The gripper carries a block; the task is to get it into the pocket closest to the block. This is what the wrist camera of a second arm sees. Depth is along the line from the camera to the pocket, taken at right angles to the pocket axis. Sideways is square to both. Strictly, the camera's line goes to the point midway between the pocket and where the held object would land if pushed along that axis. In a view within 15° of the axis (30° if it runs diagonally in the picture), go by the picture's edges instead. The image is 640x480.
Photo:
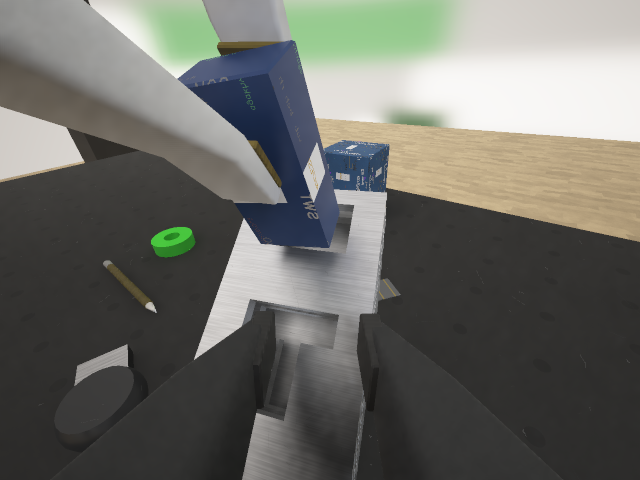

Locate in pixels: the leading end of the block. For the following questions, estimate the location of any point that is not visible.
(300, 229)

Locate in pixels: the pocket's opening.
(312, 224)

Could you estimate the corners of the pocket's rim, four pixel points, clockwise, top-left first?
(283, 199), (354, 205), (345, 253), (269, 244)

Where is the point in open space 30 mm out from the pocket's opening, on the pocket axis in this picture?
(296, 191)

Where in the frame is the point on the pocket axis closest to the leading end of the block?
(307, 214)

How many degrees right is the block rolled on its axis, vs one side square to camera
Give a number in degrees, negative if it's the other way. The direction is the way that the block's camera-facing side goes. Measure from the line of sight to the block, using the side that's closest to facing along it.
-34.8

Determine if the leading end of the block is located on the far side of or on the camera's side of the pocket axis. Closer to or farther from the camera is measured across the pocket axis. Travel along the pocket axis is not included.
Camera's side

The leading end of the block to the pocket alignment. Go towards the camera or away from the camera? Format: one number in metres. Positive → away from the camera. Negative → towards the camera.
0.0057

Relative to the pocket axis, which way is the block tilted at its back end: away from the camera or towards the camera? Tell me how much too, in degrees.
Away, 14.7 deg

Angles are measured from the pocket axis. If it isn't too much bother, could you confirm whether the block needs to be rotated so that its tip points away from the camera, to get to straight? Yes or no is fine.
Yes
